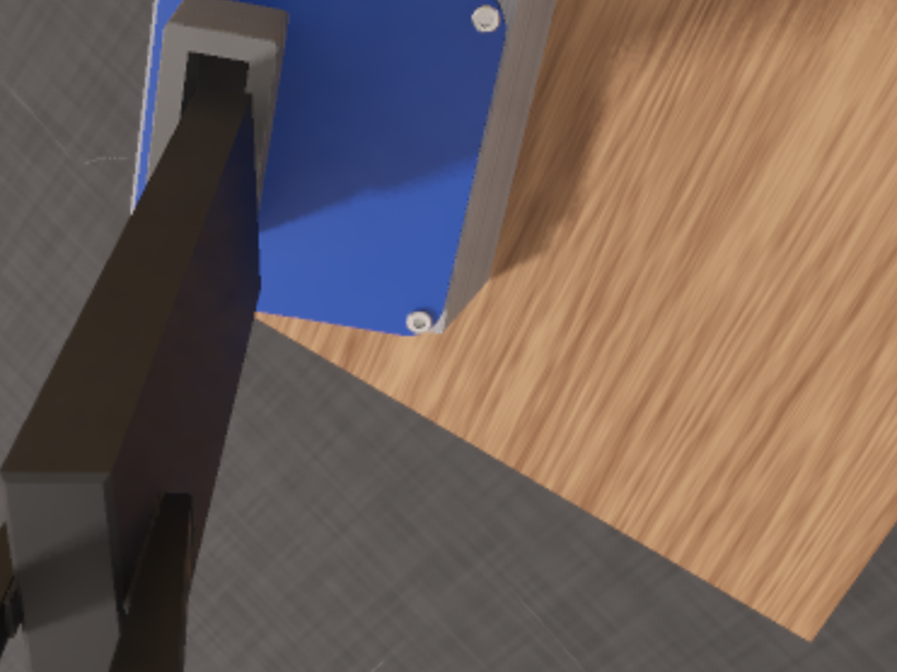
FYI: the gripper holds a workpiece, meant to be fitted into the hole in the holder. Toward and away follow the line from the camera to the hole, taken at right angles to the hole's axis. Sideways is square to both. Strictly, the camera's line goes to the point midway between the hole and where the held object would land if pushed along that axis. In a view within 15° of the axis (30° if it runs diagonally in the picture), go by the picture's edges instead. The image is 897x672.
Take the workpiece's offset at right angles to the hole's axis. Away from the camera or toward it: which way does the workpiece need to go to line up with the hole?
toward

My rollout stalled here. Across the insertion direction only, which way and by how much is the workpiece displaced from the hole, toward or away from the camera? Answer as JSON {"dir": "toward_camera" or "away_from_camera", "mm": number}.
{"dir": "away_from_camera", "mm": 4.5}

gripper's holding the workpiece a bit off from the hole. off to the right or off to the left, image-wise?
to the right

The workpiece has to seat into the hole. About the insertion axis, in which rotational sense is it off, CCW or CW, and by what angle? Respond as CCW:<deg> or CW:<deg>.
CCW:10

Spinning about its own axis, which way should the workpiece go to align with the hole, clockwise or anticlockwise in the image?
It should go clockwise.

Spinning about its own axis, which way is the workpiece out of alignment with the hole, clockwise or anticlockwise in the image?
It's out anticlockwise.
